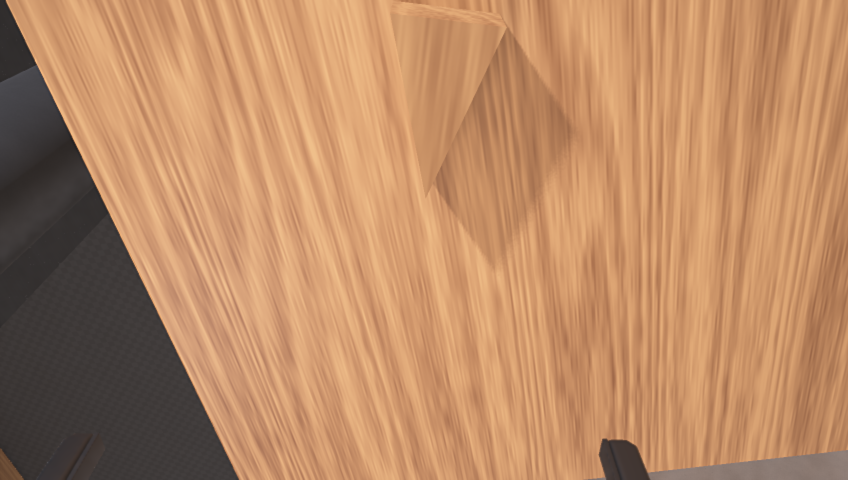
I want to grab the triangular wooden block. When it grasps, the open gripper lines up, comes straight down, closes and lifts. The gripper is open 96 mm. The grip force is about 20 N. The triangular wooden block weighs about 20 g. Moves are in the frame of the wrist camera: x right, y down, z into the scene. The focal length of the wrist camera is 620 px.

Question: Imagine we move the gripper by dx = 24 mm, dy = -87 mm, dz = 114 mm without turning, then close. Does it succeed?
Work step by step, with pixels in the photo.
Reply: Open fingertips: (324, 110) and (578, 114)
Their height above the table: 19 mm
Way in: clear.
The fingers overlap it by 5 mm from their tips.
Width at the pads: 20 mm
Once gripped, the pads press on it about 15° from head-on.
Weight: about 20 g
Center of mass: (439, 76), 12 mm horizontally from the middle of where it's gripped
The pads can hold that.
Answer: Yes.

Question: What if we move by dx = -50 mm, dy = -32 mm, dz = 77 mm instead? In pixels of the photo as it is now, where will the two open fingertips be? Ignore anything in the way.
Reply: (71, 261) and (374, 265)

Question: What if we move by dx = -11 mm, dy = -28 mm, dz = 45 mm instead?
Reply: (148, 279) and (508, 284)

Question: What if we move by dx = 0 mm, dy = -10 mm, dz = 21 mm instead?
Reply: (151, 366) and (573, 371)
